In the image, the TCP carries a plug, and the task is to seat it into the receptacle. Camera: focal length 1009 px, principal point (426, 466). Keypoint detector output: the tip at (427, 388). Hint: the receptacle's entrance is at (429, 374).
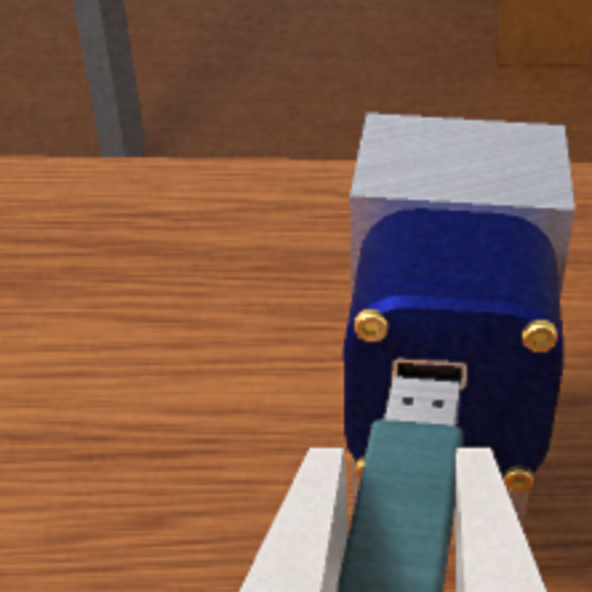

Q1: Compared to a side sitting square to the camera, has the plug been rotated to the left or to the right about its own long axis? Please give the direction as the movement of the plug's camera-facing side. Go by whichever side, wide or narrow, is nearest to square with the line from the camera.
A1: Left

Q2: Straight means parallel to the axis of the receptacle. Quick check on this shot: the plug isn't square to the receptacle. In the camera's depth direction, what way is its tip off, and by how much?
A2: Toward the camera, 7.1°
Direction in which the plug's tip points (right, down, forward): [0.13, -0.76, 0.63]

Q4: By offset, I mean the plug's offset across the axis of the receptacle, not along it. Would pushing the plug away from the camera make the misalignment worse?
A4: No
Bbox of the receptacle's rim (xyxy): [396, 362, 463, 386]
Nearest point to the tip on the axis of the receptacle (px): (427, 405)
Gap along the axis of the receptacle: 9.1 mm
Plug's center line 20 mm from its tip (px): (411, 474)
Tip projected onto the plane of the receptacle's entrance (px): (429, 356)
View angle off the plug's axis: 46.2°

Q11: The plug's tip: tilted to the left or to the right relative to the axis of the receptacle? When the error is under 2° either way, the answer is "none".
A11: Right

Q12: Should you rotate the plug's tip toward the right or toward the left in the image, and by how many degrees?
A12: Toward the left, 4.3°
